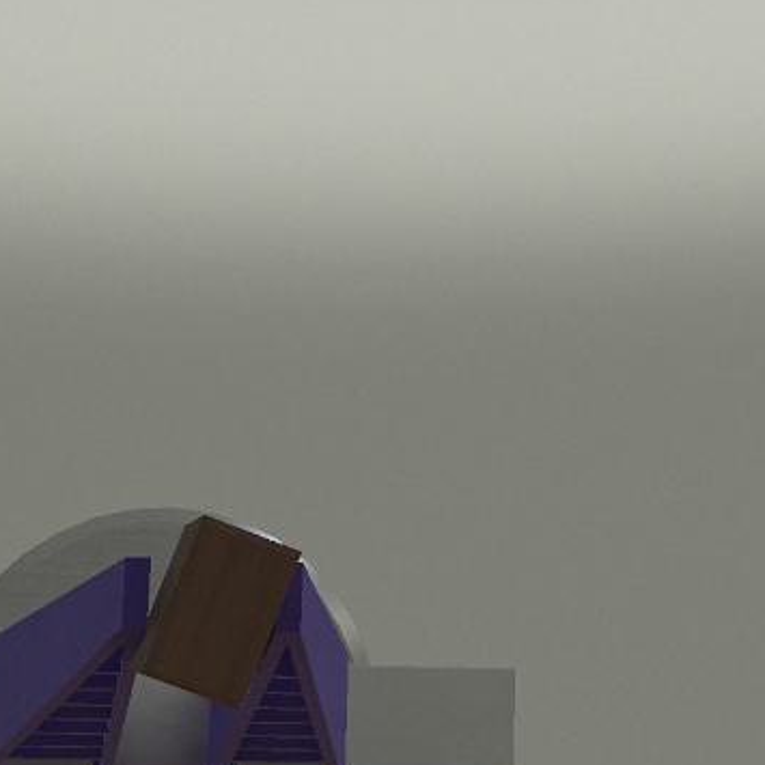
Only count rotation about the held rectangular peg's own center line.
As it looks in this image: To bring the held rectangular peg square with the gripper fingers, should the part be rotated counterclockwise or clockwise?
Counterclockwise

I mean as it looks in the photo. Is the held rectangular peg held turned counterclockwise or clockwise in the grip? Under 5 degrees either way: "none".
Clockwise

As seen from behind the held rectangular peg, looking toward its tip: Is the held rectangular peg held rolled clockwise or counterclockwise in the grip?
Counterclockwise
